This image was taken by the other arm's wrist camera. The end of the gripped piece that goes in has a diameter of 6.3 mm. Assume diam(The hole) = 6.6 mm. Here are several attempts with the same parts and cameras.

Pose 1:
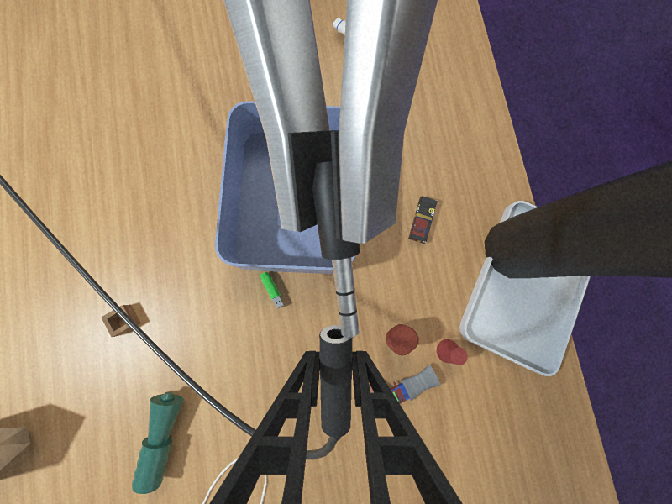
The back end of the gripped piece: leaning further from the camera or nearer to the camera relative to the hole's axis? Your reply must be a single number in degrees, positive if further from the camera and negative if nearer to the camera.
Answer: +1
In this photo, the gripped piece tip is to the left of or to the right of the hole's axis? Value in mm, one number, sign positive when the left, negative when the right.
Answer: -5.2

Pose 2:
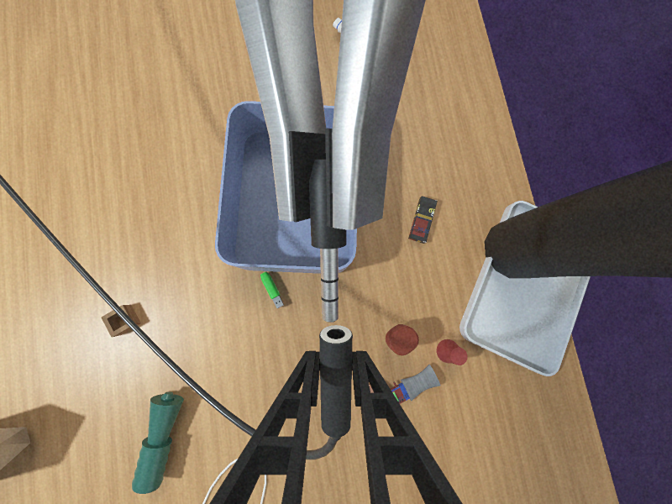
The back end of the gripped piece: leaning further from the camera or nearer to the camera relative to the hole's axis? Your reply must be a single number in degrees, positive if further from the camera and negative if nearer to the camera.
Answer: 0
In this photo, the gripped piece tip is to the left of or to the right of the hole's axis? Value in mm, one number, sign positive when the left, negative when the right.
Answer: +2.0

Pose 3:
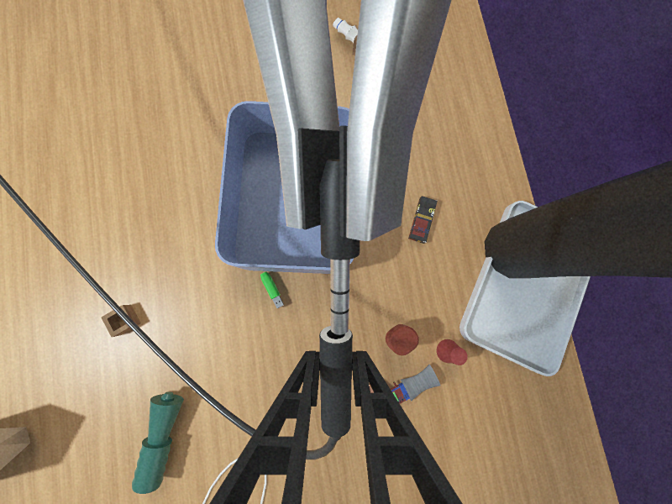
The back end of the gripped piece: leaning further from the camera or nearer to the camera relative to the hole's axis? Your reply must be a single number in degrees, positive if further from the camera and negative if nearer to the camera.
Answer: -3
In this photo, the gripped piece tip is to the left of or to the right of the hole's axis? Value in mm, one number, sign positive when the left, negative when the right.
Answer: -1.3

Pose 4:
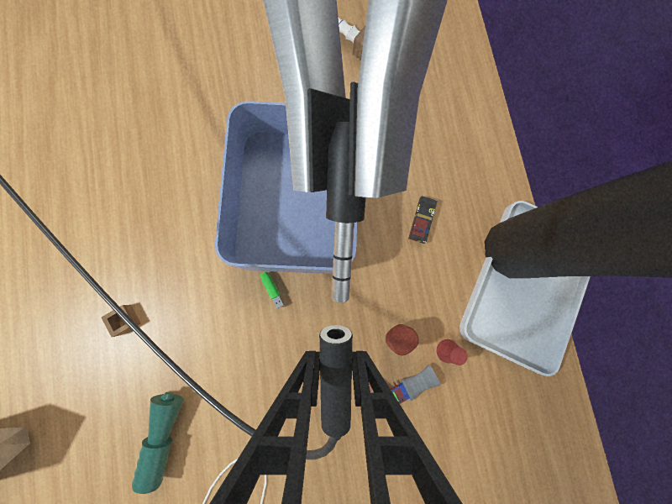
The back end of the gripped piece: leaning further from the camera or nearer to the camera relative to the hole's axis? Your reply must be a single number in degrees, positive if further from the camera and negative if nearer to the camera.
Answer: -2
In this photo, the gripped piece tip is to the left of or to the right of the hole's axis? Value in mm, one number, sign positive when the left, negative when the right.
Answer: -1.5

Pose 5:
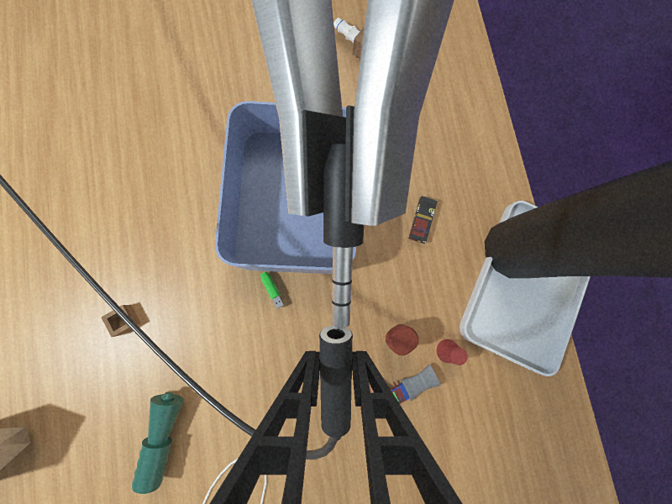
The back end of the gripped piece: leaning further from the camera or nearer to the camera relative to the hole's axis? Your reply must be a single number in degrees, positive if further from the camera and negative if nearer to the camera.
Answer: -1
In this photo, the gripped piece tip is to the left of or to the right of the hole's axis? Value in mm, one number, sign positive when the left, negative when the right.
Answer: -1.6

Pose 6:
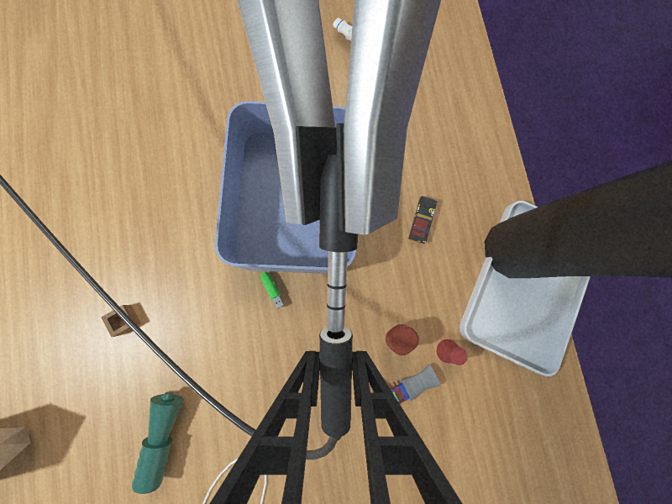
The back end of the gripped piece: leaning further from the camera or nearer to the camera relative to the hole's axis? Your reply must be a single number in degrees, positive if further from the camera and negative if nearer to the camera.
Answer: +2
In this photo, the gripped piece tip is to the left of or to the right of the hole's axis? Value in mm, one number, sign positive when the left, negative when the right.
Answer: +0.3

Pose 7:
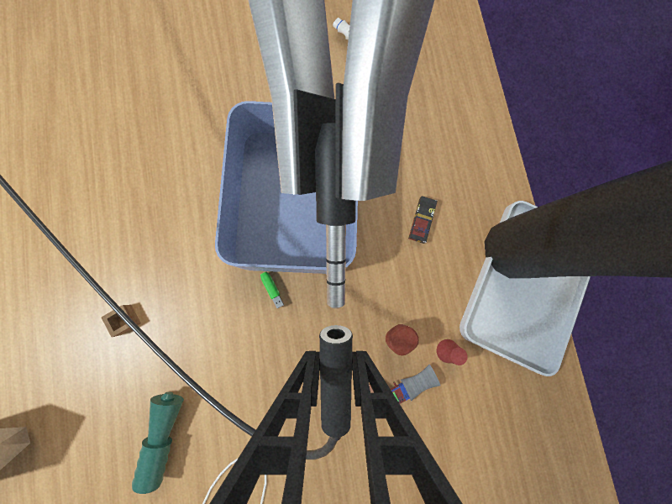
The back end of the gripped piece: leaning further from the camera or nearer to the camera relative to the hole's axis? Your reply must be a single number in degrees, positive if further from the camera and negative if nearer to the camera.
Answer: 0
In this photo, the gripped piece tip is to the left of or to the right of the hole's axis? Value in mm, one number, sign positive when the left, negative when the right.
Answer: 0.0

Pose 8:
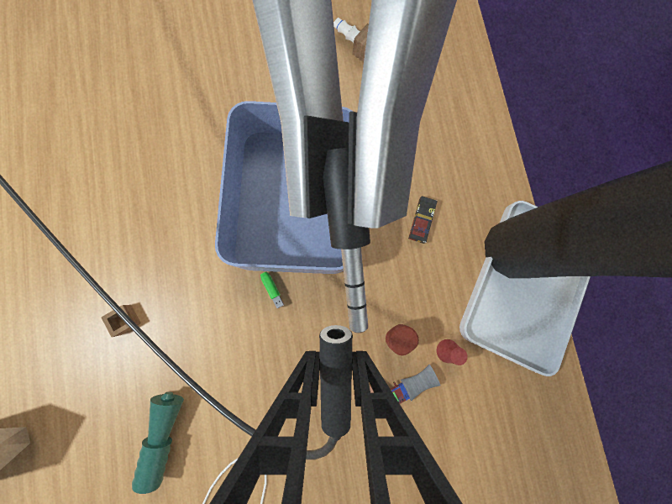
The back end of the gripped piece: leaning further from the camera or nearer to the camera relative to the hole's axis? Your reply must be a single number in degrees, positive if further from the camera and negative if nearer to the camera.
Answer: +3
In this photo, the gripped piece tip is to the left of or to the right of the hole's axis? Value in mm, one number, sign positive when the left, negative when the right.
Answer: -8.1
